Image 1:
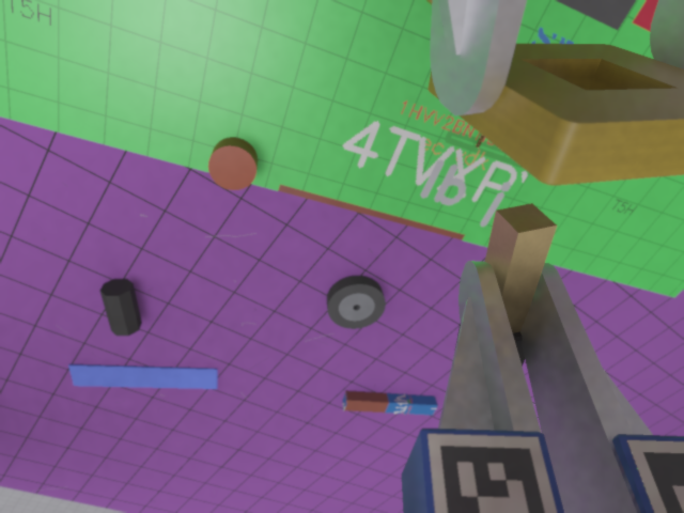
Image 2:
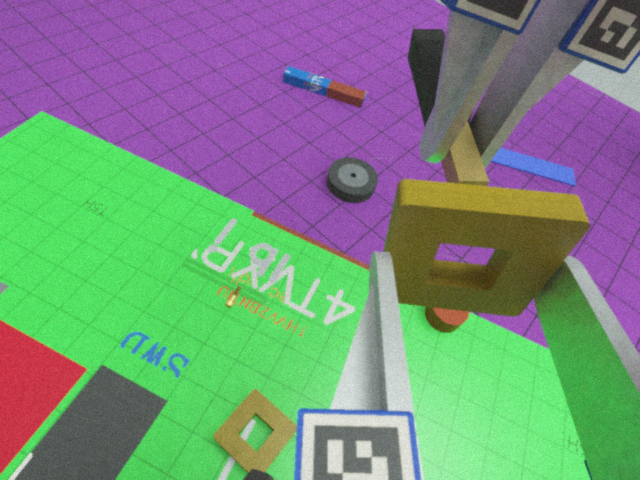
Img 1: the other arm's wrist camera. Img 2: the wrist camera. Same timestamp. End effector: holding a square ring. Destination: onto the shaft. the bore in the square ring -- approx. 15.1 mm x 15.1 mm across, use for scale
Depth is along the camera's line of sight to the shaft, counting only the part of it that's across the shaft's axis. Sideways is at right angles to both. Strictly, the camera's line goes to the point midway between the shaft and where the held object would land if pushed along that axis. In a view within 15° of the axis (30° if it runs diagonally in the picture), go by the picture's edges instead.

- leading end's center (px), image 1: (574, 123)
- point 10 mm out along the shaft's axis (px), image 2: (478, 220)
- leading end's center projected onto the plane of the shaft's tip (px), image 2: (450, 193)
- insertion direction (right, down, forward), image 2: [0.02, -0.77, 0.63]
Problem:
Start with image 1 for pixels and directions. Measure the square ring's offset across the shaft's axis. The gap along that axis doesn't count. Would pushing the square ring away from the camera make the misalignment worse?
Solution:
Yes
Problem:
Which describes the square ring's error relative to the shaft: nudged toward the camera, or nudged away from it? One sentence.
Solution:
It's nudged away from the camera.
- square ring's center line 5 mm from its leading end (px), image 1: (587, 90)
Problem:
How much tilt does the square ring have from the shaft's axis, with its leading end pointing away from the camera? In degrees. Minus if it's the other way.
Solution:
-4
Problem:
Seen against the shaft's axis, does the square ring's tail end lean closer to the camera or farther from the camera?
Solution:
farther
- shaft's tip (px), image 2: (469, 191)
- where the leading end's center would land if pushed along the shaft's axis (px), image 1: (547, 210)
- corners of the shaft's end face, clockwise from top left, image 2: (459, 180), (489, 181), (479, 202), (451, 201)
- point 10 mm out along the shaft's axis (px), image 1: (539, 166)
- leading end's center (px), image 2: (463, 242)
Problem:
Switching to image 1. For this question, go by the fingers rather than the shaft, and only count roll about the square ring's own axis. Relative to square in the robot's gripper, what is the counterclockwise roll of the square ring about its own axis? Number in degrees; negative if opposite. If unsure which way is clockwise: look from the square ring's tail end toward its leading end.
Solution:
0
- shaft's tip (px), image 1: (525, 217)
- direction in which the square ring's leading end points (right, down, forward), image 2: [0.13, -0.76, 0.63]
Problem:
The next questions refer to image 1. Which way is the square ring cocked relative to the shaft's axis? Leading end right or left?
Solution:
left
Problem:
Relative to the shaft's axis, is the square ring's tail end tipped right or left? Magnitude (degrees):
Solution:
5 degrees right
